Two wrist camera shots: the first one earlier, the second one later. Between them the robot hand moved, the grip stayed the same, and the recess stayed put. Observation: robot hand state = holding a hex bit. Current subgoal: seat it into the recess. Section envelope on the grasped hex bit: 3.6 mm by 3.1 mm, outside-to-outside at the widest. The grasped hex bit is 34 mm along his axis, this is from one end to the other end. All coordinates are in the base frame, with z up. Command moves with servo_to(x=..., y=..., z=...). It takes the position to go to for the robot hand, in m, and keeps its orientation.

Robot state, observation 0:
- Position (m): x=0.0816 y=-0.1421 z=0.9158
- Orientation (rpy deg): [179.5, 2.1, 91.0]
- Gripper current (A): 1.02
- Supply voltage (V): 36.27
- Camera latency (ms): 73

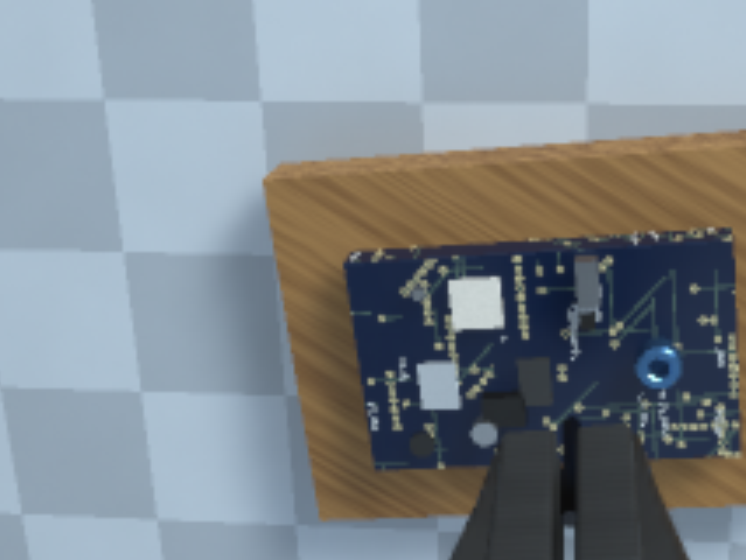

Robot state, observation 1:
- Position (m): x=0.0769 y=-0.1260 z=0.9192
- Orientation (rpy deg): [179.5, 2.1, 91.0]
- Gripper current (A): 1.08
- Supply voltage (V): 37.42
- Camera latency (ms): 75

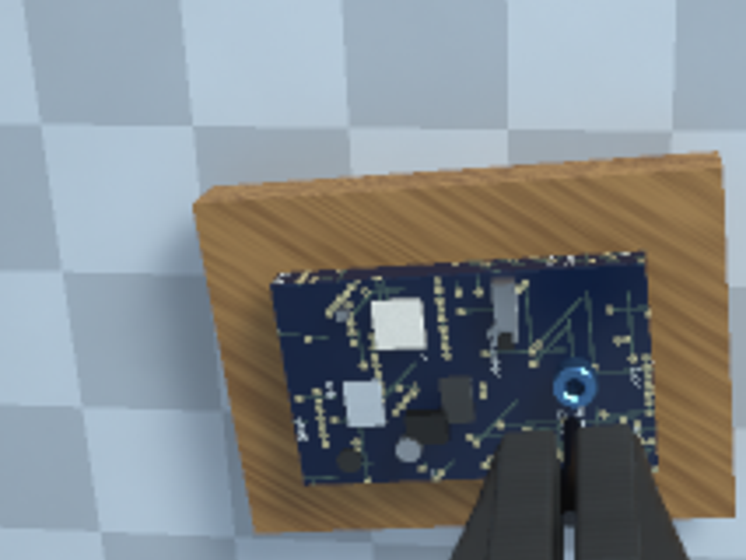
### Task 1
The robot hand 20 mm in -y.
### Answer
servo_to(x=0.0769, y=-0.1460, z=0.9192)
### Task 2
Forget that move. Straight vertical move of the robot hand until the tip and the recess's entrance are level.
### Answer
servo_to(x=0.0769, y=-0.1260, z=0.9058)
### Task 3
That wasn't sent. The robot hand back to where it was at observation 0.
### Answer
servo_to(x=0.0816, y=-0.1421, z=0.9158)
